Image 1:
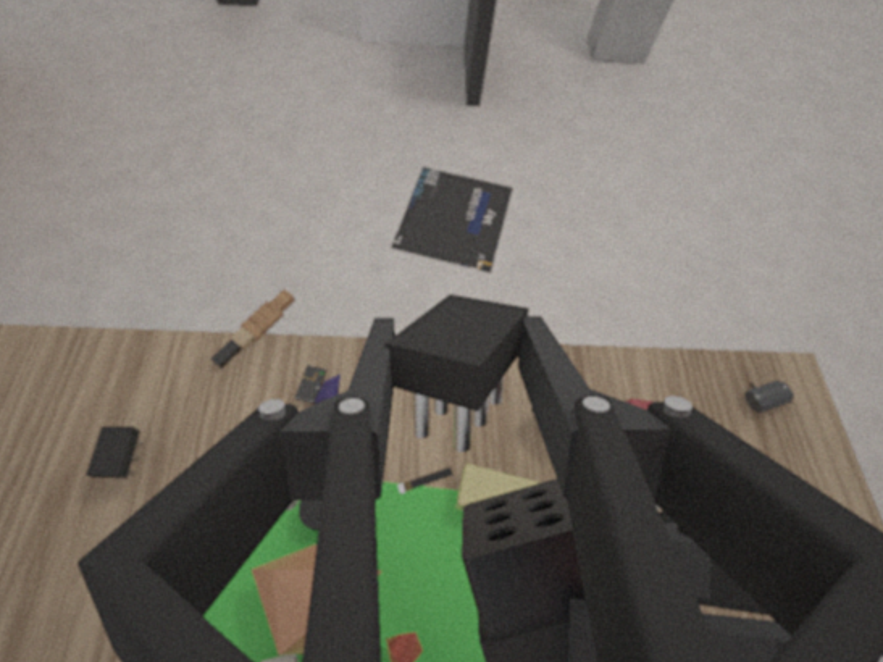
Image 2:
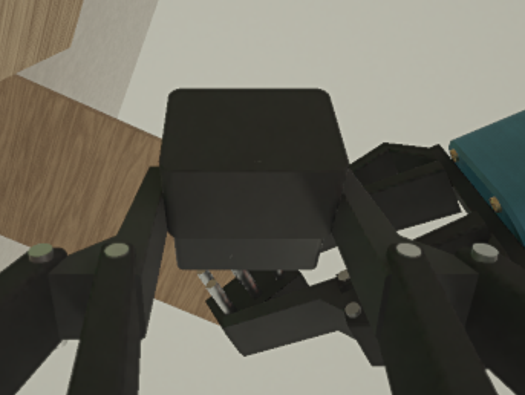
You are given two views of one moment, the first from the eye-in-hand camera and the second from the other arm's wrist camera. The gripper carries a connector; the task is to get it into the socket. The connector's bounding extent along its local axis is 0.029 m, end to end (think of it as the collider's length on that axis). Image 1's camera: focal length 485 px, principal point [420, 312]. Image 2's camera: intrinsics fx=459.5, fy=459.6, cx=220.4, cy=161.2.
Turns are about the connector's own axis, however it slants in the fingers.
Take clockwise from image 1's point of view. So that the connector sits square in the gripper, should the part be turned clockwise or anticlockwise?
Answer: Anticlockwise

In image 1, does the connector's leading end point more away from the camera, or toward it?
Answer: Away

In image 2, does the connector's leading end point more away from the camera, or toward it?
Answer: Toward
